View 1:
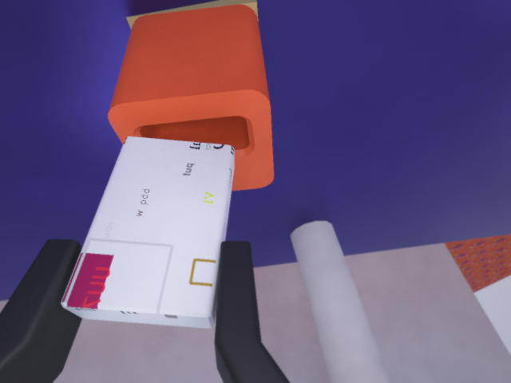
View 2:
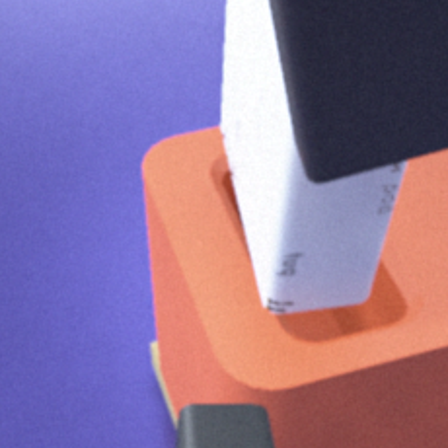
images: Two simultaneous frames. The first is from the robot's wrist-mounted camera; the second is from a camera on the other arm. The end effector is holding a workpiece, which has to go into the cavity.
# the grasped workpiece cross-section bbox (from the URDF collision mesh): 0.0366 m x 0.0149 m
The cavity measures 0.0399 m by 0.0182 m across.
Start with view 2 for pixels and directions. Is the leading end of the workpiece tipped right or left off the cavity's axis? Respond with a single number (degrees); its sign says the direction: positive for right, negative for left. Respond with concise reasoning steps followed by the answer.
Leading end at x=290, y=207
10 mm back along its center line: x=296, y=163
If it were straight, that would be at x=293, y=156
The difference has a component of 3.8 px right
At about 7.21 px/mm, that's 3.8 / 7.21 = 0.5 mm
Its back end leans asin(0.5 / 10) = 3° that way, so its leading end points left
=> -3
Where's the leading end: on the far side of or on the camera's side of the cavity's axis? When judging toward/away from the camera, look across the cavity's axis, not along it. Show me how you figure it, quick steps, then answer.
View 2: leading end at x=290, y=207, cavity at x=309, y=230
View 1: leading end at x=182, y=153, cavity at x=196, y=142
Let g be the gap along the axis, d the offset away from view 2's camera, and s the offset to the right in view 2
s ≈ -3.2 mm
In view 2 it looks 3.0 mm out along the axis: 0.7 g + 0.71 d + 0.01 s = 3.0
In view 1 it looks -4.6 mm across the axis (right is positive): 0.99 d - 0.16 s = -4.6
Solving: g = 9.6 mm, d = -5.2 mm
=> Camera's side
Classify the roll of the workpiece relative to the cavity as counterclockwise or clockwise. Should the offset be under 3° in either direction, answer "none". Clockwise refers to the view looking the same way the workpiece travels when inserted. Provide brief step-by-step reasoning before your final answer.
Across its leading end, its midline runs from x=245, y=213 to x=333, y=202
Matched to the cavity, that would run from x=247, y=218 to x=331, y=197
So it's rolled about 8° clockwise
=> Clockwise
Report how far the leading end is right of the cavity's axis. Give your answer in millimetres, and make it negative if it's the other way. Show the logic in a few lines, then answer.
Leading end at x=290, y=207, cavity at x=309, y=230
Gap along the axis ≈ 9.6 mm
Pushed straight in, it lands at x=287, y=252
Its miss has a component of 20.4 px left
Scale that way ≈ 6.44 px/mm
Offset = 20.4 / 6.44 = 3.2 mm
=> -3.2
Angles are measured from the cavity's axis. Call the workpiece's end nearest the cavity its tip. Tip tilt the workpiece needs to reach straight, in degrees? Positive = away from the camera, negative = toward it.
-7°
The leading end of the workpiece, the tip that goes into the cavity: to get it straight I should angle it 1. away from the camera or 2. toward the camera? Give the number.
2
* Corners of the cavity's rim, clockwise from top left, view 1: x=135, y=130, x=245, y=118, x=250, y=152, x=153, y=162
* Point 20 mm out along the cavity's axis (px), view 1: x=194, y=184
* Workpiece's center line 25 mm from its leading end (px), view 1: x=167, y=215
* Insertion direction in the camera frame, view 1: [-0.07, -0.82, 0.56]
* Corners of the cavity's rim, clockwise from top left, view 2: x=215, y=162, x=315, y=140, x=418, y=309, x=301, y=339
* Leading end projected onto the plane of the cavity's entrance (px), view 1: x=184, y=133
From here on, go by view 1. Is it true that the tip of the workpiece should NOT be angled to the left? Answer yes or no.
no
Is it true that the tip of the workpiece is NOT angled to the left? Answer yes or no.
yes
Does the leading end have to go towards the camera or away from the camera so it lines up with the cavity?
Away
